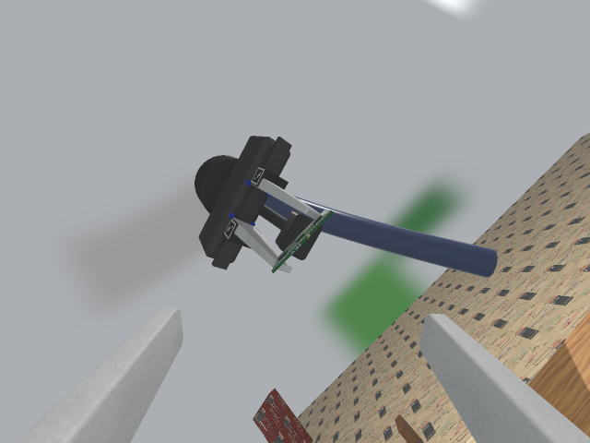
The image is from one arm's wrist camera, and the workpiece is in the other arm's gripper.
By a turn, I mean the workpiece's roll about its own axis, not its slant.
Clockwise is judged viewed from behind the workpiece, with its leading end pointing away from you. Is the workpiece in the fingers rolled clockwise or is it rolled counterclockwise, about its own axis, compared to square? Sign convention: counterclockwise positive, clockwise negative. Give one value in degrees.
+16
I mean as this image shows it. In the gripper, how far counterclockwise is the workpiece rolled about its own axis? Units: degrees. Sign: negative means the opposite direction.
-16
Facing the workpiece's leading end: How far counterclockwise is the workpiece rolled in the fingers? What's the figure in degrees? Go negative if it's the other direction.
-16
